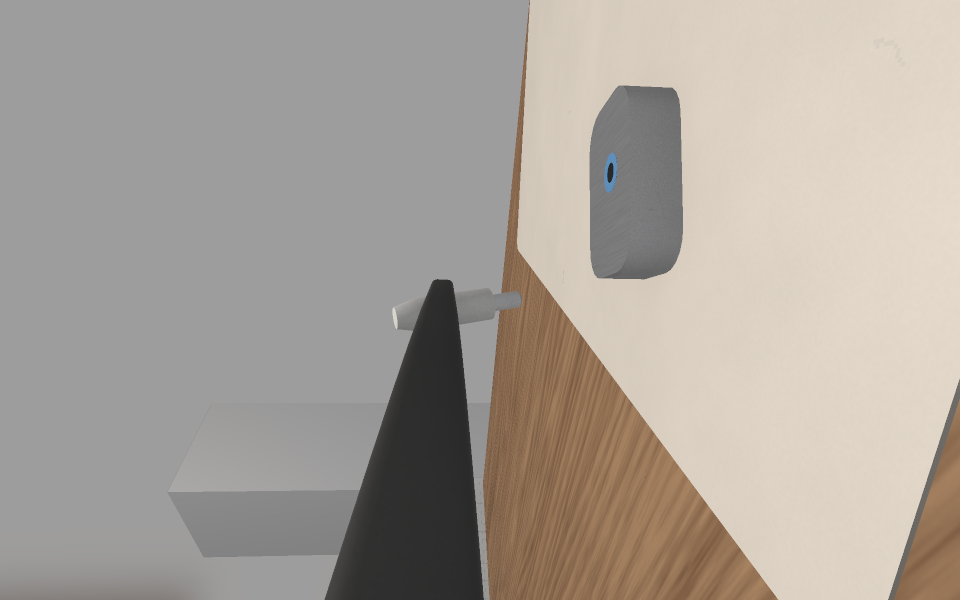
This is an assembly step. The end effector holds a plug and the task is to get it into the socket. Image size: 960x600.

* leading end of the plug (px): (519, 298)
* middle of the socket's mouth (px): (610, 172)
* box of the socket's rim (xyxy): [607, 162, 613, 182]
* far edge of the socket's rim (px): (607, 174)
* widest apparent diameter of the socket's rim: 20 px
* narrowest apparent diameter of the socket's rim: 6 px
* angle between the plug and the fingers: 69 deg
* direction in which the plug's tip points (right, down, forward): [0.93, -0.14, 0.34]
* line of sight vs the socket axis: 72 deg
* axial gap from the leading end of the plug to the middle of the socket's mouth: 23.4 mm
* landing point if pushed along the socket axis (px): (588, 299)
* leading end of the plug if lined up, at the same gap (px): (532, 170)

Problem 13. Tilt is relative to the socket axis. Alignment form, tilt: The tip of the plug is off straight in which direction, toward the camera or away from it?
The tip is off straight by 17° away from the camera.

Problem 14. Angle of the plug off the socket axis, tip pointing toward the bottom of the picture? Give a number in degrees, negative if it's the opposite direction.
-7

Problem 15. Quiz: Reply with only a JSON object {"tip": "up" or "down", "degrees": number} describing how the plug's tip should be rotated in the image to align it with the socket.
{"tip": "down", "degrees": 7}

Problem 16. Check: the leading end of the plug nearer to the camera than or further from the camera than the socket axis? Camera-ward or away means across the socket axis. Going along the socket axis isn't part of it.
further

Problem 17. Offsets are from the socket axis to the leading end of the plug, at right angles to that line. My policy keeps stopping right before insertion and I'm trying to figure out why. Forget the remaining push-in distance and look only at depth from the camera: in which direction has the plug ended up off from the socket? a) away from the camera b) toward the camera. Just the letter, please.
a
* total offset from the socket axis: 43.1 mm
